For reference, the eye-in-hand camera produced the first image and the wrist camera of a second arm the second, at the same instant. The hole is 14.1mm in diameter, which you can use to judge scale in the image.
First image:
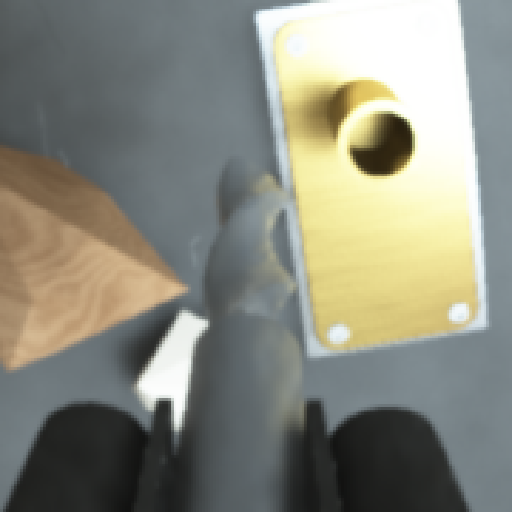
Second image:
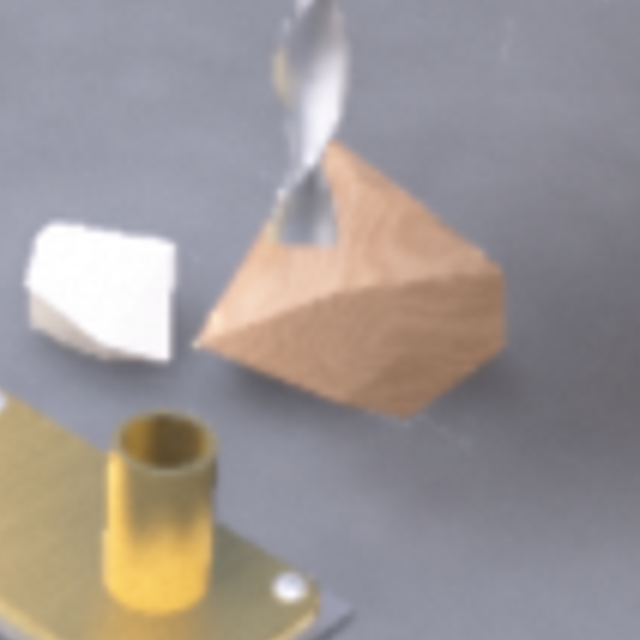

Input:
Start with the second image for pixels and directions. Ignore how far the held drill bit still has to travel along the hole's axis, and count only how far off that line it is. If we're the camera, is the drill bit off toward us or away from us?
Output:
away from us

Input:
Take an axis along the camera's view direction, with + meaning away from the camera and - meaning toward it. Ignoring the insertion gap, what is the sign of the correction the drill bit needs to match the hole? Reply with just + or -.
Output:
-

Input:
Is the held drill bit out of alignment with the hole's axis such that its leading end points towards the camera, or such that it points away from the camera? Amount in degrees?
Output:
towards, 4°

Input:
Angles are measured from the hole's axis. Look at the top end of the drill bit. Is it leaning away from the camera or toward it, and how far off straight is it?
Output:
Away from the camera, 4 degrees
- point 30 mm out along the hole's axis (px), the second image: (175, 282)
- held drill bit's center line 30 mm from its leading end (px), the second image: (310, 64)
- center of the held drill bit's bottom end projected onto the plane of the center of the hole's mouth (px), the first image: (255, 138)
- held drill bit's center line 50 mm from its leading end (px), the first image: (247, 343)
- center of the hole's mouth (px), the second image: (165, 441)
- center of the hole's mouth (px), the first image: (382, 143)
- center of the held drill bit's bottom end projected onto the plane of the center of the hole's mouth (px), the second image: (286, 392)
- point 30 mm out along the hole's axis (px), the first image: (407, 188)

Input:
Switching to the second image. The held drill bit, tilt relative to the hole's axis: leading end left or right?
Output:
right

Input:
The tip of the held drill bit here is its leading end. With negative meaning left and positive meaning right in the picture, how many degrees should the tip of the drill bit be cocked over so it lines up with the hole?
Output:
-2°
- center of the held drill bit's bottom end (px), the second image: (301, 240)
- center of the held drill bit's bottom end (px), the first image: (254, 182)

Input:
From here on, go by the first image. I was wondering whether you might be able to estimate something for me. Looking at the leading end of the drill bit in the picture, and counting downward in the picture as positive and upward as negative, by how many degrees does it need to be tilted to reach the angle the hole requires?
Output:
+4°

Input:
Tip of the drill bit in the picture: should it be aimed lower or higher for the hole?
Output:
lower
